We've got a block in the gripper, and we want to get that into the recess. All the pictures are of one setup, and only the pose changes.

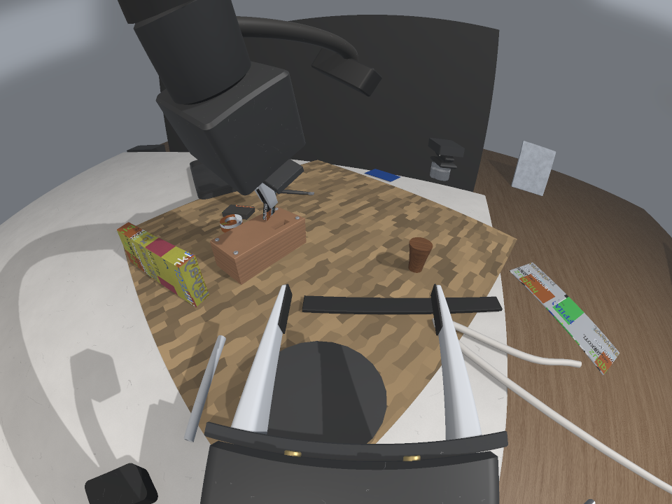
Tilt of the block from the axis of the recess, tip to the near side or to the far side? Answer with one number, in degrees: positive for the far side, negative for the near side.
12

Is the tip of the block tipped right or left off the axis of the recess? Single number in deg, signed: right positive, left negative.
-8

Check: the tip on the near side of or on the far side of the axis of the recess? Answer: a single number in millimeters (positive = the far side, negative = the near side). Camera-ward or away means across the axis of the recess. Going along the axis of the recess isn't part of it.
13.8

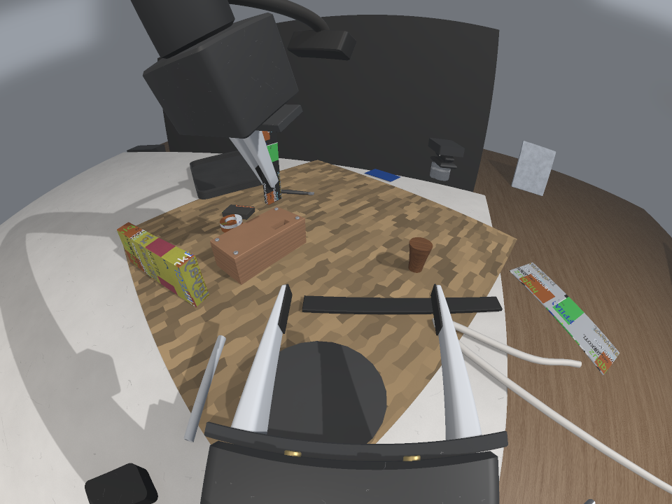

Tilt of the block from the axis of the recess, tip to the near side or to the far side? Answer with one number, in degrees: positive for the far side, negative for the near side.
1

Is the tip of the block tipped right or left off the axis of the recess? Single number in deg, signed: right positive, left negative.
1

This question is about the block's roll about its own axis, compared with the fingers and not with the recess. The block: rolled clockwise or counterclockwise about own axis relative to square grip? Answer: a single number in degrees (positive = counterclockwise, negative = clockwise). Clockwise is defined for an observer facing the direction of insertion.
-6

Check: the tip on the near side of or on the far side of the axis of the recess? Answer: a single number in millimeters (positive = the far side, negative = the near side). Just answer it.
-3.0

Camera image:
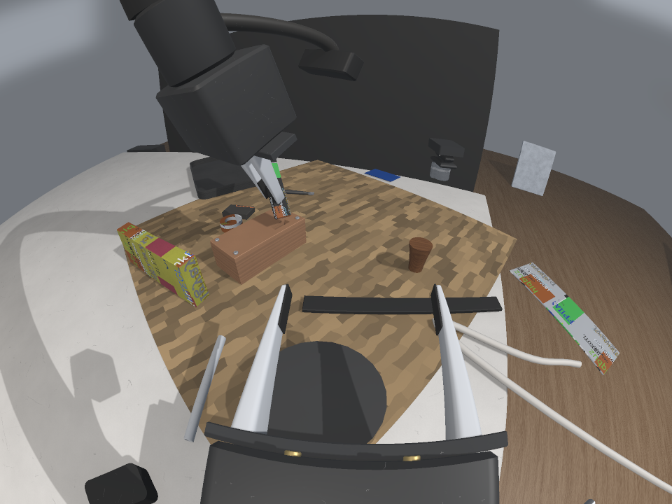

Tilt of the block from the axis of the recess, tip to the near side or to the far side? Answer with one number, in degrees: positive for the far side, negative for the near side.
-33

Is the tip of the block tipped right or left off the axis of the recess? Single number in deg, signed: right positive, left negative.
10

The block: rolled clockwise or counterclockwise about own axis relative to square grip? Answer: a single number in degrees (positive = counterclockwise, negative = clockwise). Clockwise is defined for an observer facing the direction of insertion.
-4

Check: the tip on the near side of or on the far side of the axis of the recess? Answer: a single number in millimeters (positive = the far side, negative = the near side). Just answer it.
-5.7

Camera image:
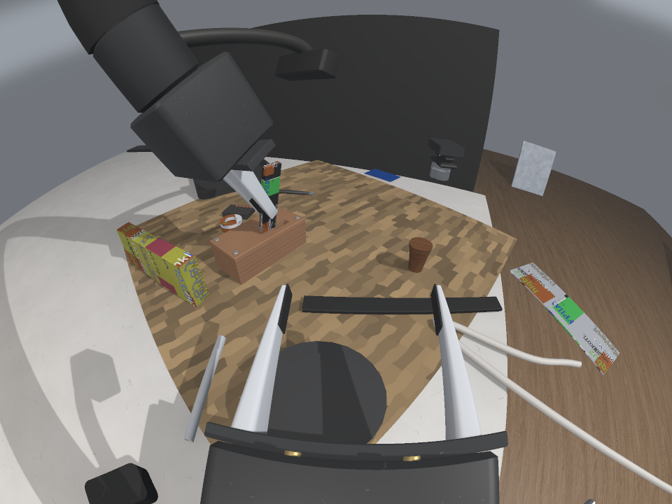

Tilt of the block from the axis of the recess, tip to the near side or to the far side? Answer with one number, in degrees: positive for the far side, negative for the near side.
6

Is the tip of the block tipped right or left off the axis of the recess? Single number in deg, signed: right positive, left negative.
-9

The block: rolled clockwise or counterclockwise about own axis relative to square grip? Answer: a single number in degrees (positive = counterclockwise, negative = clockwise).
1

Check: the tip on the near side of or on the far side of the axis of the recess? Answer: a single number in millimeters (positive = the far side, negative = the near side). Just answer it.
-8.7

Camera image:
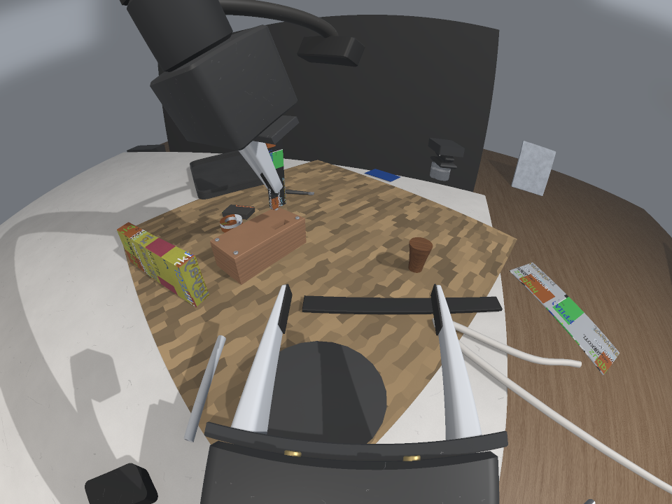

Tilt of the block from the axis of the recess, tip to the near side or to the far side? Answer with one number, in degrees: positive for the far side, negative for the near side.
0

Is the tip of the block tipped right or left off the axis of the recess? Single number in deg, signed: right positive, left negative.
0

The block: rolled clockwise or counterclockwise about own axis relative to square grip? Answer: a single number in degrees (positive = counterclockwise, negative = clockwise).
0

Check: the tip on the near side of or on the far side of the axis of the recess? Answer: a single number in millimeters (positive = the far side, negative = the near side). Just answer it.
0.0

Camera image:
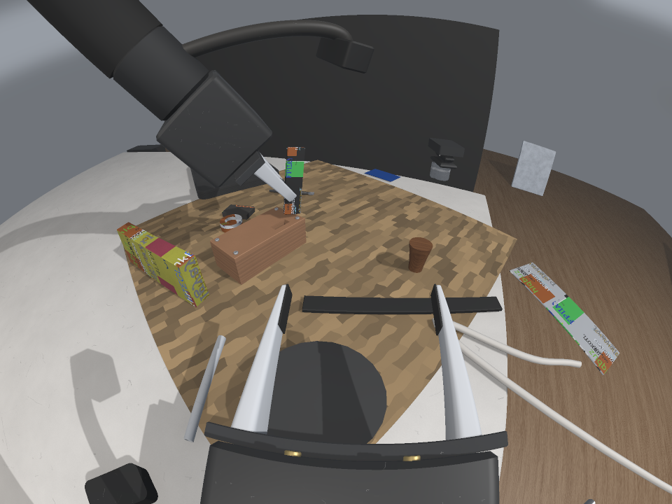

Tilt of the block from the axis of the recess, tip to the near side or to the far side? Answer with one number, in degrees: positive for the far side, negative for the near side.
-7

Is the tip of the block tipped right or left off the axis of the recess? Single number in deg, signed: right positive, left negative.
-7

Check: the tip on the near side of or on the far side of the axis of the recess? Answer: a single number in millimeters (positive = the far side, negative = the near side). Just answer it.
11.2

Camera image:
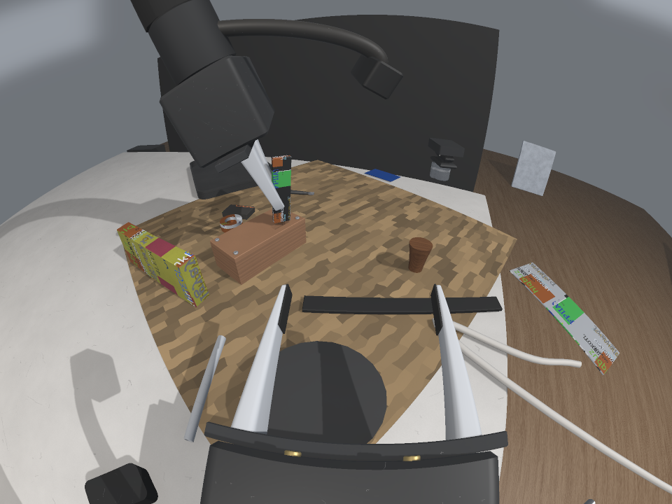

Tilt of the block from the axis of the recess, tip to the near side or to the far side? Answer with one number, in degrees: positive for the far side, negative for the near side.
4

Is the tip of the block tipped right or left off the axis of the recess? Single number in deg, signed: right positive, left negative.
-4

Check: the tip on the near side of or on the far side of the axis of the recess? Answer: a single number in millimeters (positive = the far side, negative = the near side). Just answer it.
1.5
